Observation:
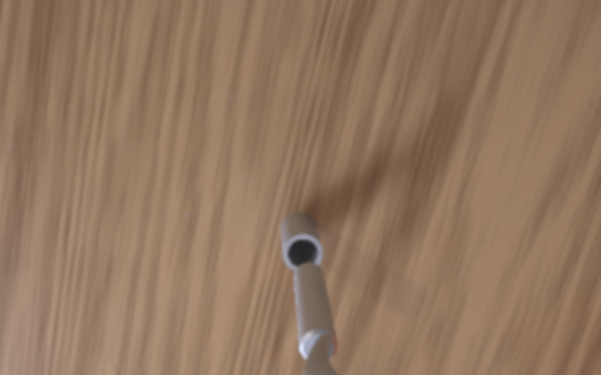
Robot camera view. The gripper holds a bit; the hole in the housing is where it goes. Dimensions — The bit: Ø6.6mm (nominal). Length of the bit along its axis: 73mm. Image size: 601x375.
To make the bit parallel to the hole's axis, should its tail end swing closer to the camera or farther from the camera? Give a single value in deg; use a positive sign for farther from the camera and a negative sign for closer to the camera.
-1
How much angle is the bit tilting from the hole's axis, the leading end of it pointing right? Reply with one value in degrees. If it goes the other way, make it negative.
1
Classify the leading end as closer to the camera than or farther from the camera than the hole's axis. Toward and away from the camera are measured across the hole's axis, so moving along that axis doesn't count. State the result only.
Closer
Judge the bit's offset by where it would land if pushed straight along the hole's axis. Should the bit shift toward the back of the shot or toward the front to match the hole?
Toward the back
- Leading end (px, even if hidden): (308, 275)
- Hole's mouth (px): (302, 253)
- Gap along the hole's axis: 33.0 mm
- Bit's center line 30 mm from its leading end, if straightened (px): (321, 337)
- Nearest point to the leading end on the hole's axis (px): (312, 302)
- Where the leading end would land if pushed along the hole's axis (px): (300, 231)
